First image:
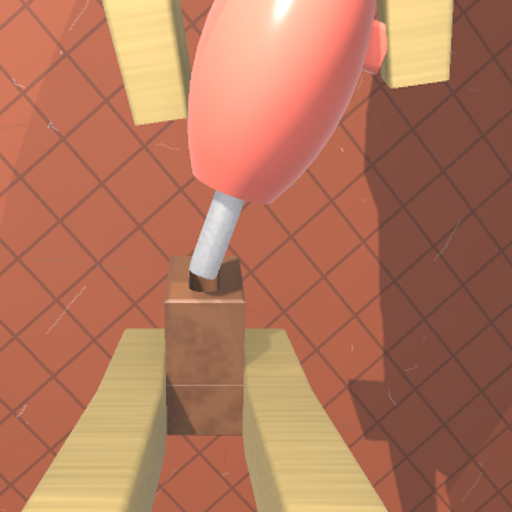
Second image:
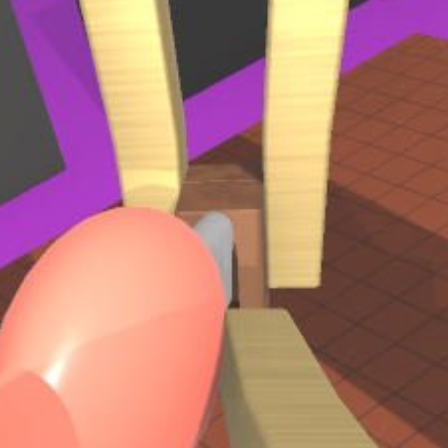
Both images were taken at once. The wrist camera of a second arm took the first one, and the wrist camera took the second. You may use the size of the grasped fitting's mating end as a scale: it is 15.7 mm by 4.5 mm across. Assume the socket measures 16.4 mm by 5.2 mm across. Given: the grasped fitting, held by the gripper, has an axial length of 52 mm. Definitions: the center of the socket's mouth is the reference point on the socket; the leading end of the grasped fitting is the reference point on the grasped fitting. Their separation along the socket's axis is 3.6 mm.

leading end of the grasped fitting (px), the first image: (204, 265)
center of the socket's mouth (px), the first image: (204, 275)
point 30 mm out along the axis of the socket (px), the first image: (204, 89)
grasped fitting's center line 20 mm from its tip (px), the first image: (247, 144)
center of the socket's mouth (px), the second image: (221, 286)
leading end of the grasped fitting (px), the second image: (218, 260)
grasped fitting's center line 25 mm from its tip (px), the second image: (141, 338)
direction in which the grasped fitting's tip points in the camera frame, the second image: [0.47, -0.44, 0.77]
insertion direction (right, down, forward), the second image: [0.15, -0.40, 0.90]
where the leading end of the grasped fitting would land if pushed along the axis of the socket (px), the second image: (220, 251)
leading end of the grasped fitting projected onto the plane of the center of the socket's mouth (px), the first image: (204, 287)

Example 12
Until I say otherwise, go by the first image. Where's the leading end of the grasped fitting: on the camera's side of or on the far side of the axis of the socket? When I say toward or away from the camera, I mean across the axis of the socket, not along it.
camera's side

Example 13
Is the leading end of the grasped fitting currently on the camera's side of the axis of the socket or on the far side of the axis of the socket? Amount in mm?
5.7 mm to the camera's side

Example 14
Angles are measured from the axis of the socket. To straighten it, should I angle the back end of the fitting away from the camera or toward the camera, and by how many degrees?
Toward the camera, 4 degrees

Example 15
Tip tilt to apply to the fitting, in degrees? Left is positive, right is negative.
-19°

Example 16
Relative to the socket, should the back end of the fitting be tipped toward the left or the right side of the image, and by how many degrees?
Toward the left side, 19 degrees

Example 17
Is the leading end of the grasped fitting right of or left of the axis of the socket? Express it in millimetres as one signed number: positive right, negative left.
-0.1

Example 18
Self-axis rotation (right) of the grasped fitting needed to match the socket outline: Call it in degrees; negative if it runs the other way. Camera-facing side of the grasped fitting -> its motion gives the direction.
+4

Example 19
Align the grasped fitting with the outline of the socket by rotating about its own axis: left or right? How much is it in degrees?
4 deg right

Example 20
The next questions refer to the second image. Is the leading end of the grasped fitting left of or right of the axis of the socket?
left

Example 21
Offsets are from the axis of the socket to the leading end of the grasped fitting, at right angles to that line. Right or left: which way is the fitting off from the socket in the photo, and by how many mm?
Left, 1.0 mm
